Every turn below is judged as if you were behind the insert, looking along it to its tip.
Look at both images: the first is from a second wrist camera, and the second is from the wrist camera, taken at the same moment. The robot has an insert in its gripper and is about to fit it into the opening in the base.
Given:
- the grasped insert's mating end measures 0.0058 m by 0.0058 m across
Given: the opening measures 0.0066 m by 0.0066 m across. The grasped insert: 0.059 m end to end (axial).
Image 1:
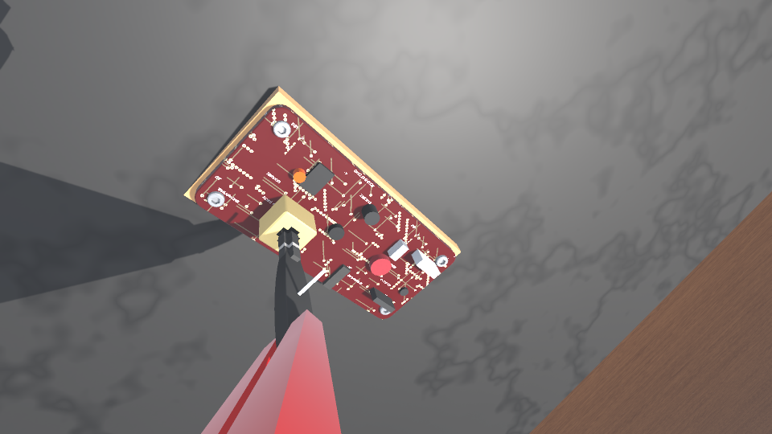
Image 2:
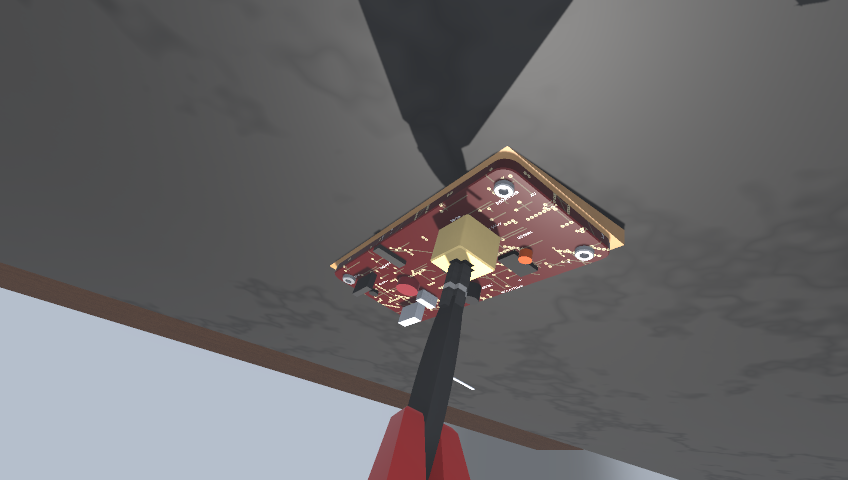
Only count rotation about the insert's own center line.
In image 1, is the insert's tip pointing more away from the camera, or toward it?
Away
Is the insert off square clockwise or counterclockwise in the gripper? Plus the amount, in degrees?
0.0°
